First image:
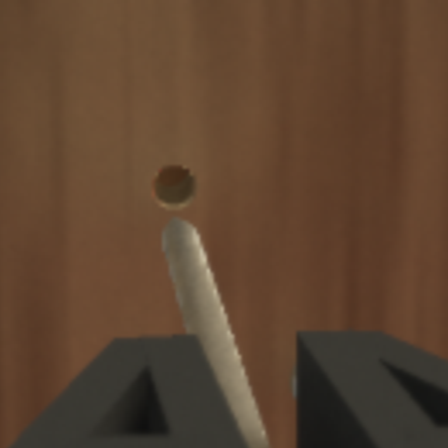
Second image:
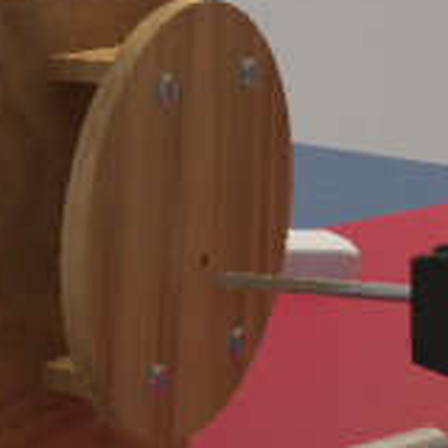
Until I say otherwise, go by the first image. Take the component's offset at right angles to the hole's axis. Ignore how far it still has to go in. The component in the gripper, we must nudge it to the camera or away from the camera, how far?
To the camera, 2.0 mm.
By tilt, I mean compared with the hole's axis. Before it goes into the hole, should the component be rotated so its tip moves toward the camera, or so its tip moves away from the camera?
It should be rotated so its tip moves toward the camera.
